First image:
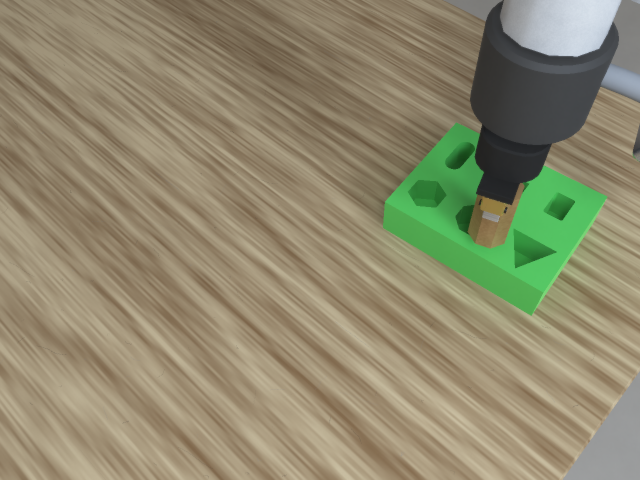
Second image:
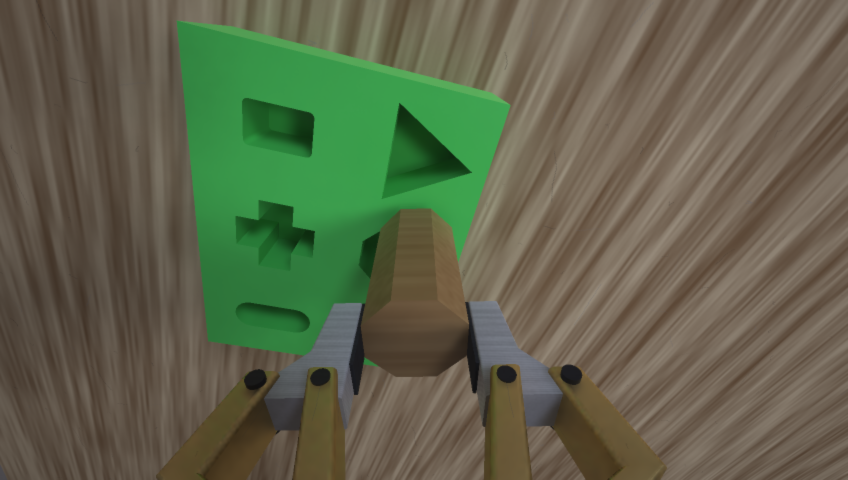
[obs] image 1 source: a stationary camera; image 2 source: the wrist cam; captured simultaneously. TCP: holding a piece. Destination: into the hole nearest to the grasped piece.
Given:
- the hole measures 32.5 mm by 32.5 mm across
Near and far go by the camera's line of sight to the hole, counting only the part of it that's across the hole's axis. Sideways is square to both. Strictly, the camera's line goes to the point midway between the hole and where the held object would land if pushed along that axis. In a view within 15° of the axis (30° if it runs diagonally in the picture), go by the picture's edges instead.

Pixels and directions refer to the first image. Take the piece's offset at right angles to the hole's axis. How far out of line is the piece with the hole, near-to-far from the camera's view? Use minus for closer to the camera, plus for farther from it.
-11 mm

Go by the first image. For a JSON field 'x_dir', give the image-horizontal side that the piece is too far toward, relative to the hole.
right
